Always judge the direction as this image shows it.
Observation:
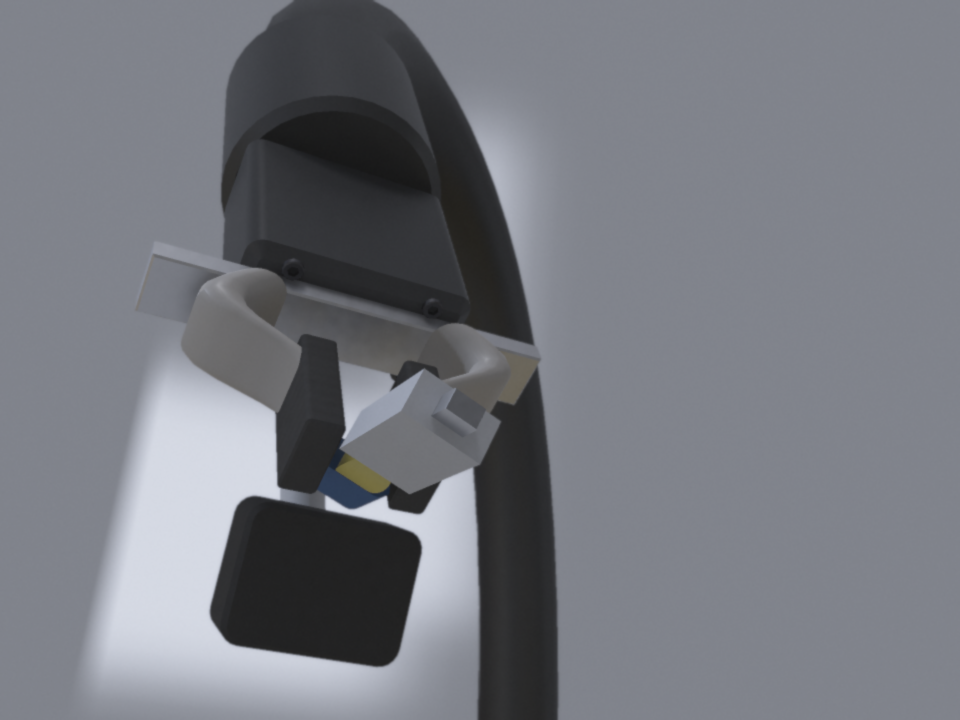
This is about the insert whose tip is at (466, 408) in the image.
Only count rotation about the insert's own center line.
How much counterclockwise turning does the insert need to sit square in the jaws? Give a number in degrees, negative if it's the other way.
21
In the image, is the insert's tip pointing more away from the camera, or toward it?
Toward
